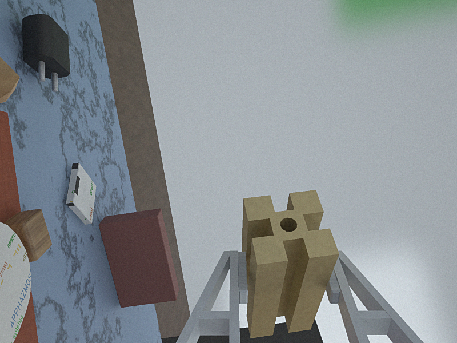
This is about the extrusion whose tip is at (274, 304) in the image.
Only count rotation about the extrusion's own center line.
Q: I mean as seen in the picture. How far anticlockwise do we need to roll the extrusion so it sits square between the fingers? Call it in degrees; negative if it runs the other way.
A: -8
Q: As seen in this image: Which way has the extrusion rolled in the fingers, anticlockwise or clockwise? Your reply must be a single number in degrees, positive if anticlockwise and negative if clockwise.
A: 8
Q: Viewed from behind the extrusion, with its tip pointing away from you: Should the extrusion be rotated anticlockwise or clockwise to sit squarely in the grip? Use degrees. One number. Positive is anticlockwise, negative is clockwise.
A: -8
